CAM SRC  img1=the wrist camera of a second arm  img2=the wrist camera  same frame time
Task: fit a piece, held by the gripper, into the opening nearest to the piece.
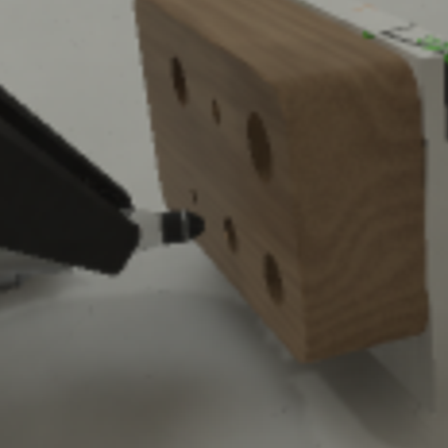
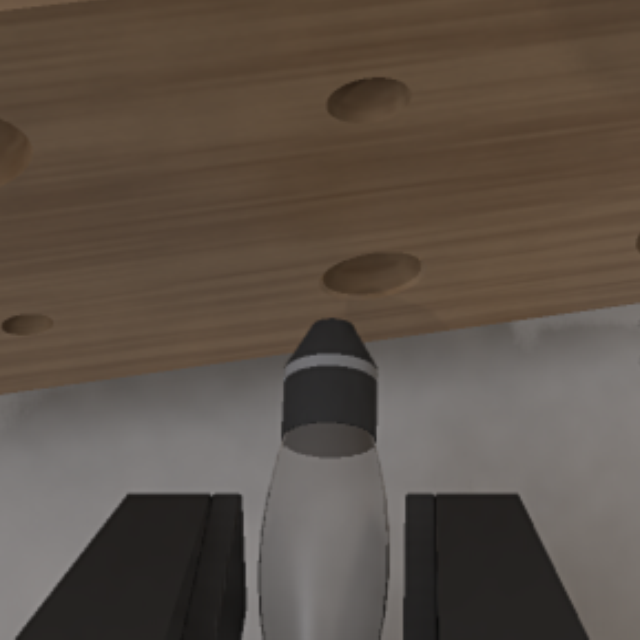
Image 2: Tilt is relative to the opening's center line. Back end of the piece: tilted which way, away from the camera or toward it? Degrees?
Toward the camera, 3°

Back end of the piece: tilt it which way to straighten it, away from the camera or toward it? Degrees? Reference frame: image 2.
Away from the camera, 3°

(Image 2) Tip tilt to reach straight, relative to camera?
3° toward the camera.

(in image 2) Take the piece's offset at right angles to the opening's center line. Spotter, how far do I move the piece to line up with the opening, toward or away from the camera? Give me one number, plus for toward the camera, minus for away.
-2.3 mm

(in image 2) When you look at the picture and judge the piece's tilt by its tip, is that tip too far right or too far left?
The tip is too far right.

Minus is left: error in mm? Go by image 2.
-3.5 mm

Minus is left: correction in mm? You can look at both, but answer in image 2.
3.5 mm
